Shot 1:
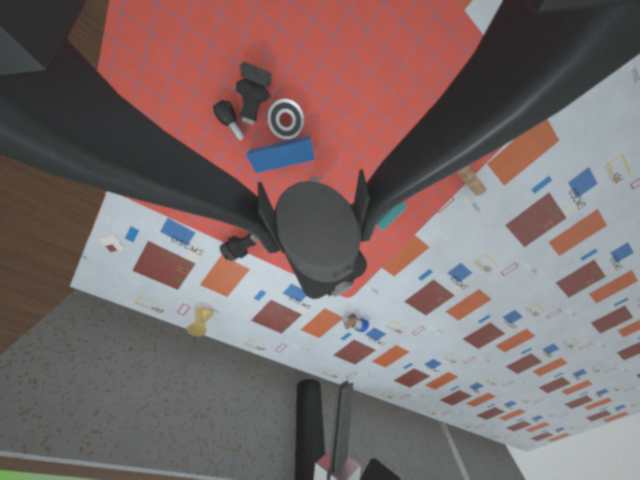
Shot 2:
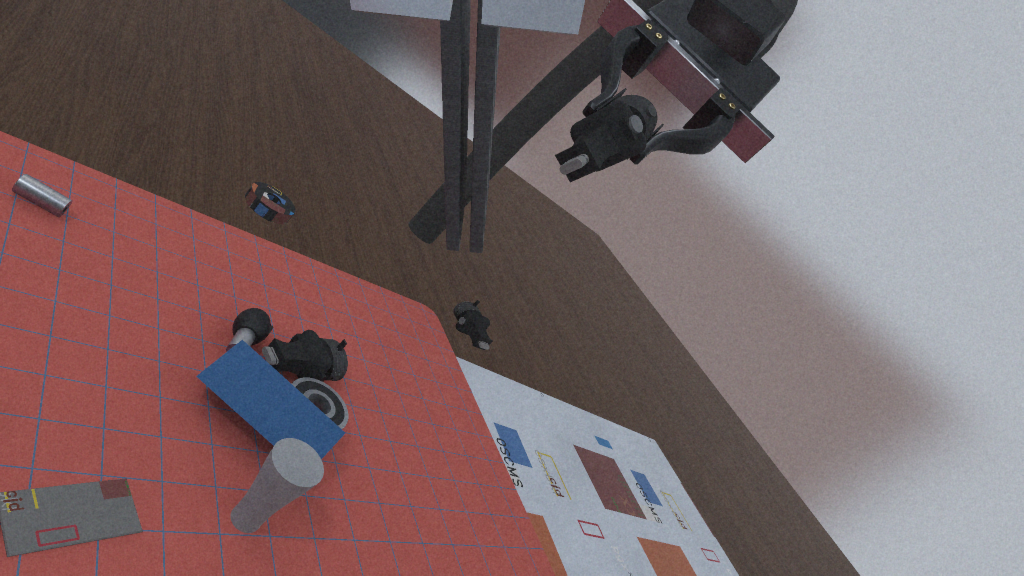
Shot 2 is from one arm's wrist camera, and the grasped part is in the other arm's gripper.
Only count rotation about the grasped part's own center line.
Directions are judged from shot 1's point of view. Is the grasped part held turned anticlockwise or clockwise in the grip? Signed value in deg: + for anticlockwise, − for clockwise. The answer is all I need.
21
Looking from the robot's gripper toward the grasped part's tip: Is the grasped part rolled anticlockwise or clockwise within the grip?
anticlockwise
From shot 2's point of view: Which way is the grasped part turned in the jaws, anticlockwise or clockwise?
clockwise
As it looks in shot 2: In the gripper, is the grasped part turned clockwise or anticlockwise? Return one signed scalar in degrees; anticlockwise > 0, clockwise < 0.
-21
